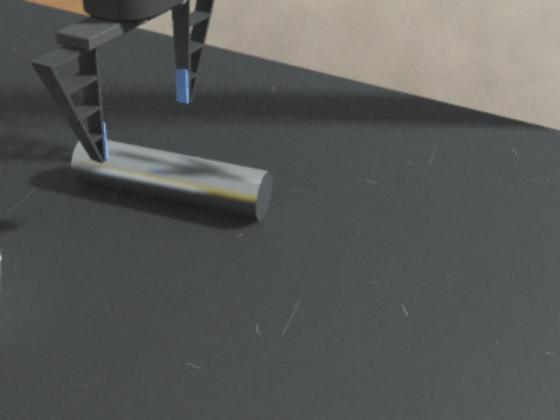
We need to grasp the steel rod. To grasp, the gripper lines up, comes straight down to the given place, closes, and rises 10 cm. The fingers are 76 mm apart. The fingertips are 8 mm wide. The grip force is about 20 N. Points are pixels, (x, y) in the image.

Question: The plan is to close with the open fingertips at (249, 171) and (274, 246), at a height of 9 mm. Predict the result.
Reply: It slips out as the fingers close.
